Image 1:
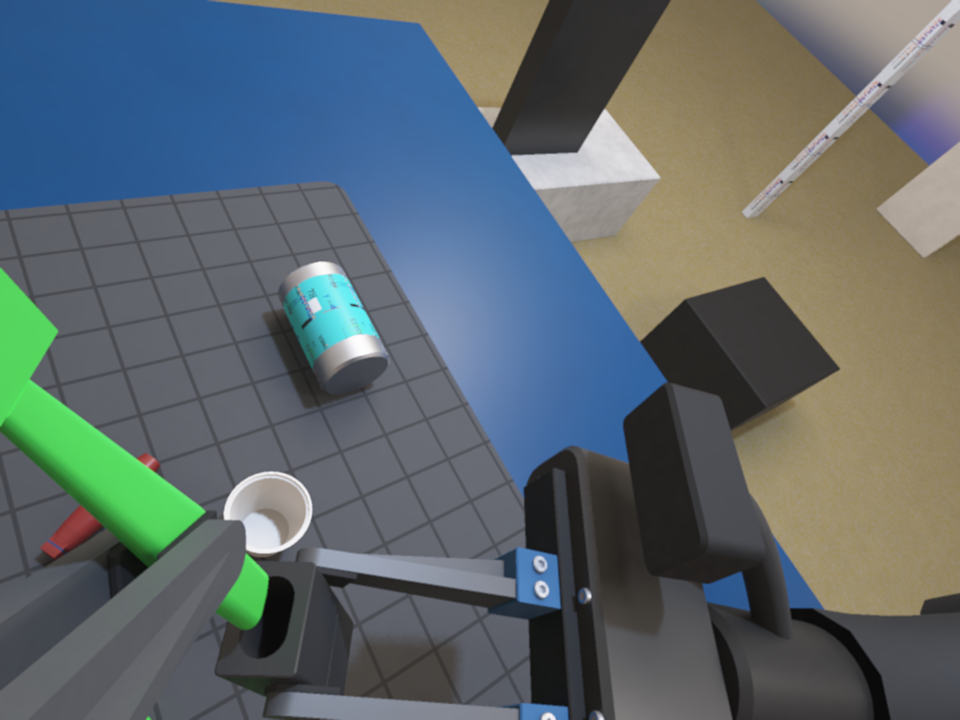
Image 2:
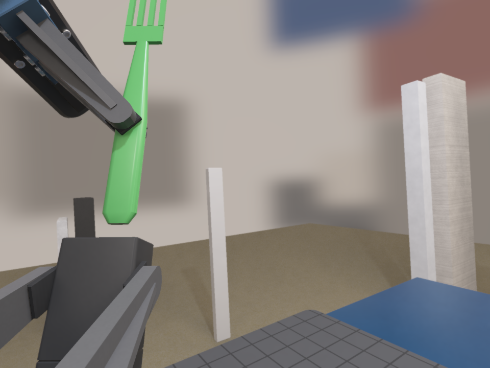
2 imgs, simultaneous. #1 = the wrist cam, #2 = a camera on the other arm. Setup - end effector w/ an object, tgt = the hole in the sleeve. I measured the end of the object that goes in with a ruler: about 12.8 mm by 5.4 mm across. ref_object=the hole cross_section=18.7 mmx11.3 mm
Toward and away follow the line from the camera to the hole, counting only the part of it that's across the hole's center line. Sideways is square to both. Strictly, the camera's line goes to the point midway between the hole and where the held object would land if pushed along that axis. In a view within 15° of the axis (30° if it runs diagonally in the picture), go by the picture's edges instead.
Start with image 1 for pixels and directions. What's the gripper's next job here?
It's lined up and straight, so slide it straight in.
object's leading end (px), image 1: x=257, y=603
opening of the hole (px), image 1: x=267, y=615
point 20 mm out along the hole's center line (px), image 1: x=242, y=593
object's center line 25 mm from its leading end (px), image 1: x=220, y=572
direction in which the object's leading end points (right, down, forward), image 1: [-0.03, 0.60, 0.80]
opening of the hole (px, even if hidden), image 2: x=111, y=241
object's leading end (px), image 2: x=118, y=223
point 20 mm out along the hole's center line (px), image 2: x=119, y=189
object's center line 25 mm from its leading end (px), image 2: x=126, y=163
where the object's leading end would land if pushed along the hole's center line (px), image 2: x=115, y=241
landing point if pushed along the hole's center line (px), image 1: x=265, y=610
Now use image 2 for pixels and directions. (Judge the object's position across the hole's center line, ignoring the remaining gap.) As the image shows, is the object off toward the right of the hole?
Yes
